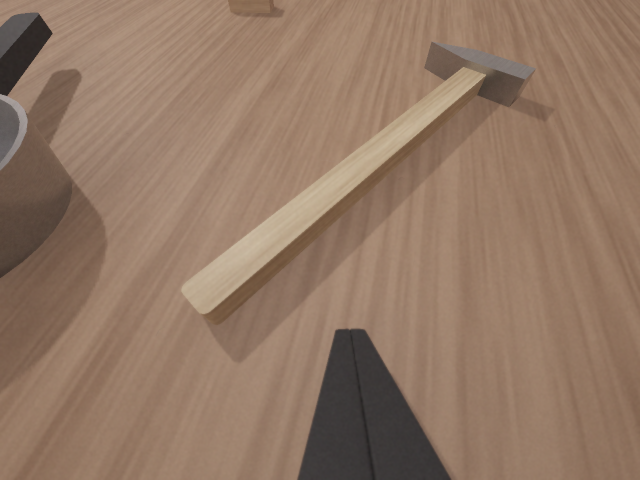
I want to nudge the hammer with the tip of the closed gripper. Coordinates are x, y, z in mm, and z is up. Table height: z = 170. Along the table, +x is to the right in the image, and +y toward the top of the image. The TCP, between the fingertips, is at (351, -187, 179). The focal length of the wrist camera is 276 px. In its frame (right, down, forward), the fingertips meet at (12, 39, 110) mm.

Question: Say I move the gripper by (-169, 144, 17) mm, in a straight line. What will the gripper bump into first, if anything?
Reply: The hammer

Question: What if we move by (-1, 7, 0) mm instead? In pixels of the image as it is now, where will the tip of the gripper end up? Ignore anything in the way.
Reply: (347, 320)
